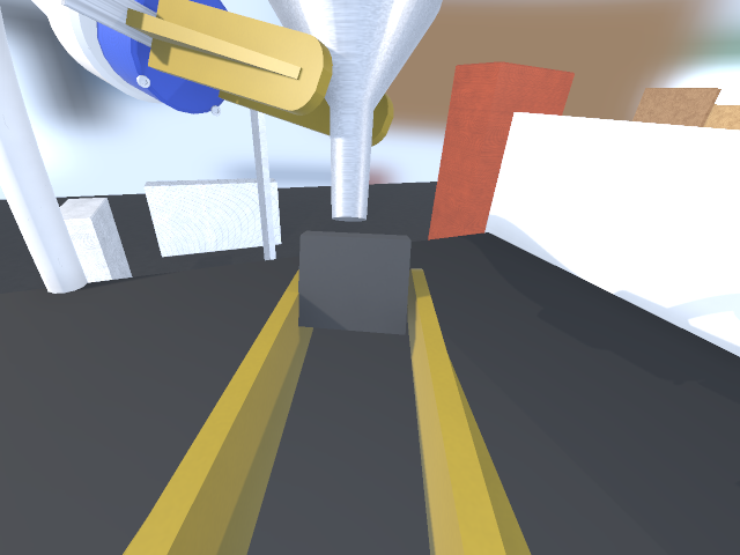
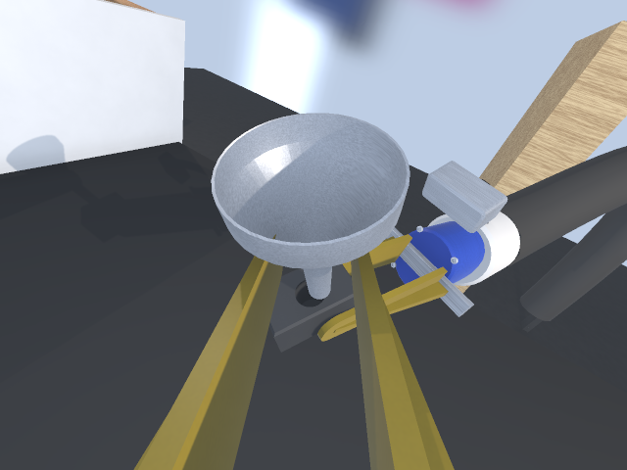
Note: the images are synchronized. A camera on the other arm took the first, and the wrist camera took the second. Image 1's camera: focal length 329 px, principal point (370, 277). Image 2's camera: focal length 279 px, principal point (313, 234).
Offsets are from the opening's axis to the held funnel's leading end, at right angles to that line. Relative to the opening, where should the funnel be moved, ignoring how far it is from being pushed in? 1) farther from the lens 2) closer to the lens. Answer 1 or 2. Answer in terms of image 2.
1

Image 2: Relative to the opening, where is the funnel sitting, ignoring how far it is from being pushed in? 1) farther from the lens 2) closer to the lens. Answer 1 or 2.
2

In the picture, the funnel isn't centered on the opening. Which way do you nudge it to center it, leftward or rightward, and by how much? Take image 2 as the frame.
Leftward, 4.7 mm

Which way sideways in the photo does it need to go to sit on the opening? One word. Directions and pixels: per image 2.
left

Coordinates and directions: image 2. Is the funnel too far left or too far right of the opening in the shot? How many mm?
Right, 4.7 mm

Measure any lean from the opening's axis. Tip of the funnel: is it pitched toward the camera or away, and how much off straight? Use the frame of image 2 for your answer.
Away, 2.0°

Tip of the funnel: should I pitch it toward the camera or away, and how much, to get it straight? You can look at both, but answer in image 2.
Toward, 2.0°

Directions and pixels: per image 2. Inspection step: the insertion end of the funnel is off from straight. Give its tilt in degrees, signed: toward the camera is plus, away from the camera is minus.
-2.0°
